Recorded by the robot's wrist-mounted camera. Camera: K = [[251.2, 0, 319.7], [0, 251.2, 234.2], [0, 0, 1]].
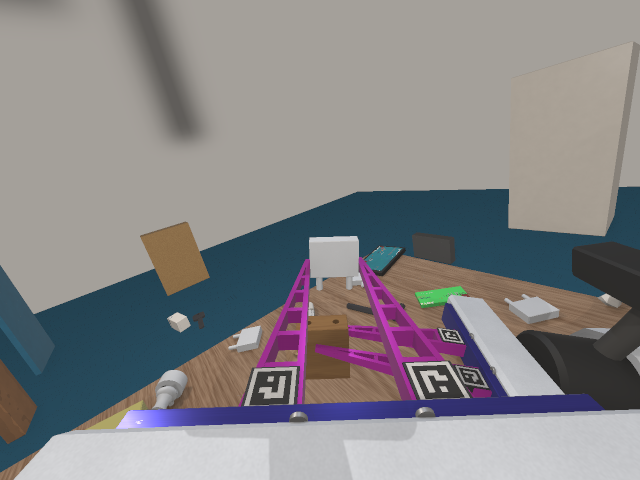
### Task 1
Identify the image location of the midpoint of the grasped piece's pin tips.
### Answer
(334, 288)
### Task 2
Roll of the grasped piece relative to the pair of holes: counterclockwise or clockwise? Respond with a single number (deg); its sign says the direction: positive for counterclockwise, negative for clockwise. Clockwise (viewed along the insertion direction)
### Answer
1
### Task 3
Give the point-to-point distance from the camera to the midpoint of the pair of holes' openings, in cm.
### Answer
20.7 cm
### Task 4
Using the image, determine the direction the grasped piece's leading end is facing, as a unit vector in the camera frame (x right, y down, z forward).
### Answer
[0.03, 0.94, 0.33]
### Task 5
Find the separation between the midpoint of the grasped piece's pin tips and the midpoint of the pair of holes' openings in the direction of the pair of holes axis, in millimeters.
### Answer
29.0 mm
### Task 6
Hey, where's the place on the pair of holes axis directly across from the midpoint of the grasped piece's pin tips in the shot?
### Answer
(319, 289)
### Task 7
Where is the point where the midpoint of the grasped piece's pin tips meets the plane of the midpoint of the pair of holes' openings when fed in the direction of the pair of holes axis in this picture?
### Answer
(336, 322)
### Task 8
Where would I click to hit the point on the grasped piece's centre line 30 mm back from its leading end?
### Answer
(333, 251)
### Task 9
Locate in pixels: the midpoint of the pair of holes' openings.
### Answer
(321, 322)
